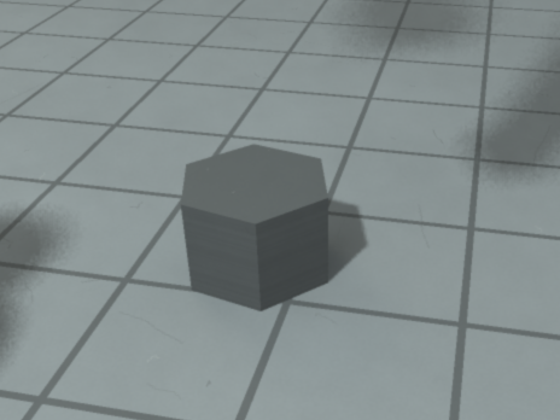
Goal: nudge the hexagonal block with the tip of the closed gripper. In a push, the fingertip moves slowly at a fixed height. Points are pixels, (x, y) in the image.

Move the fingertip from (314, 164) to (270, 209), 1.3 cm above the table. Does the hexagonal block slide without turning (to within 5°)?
Yes
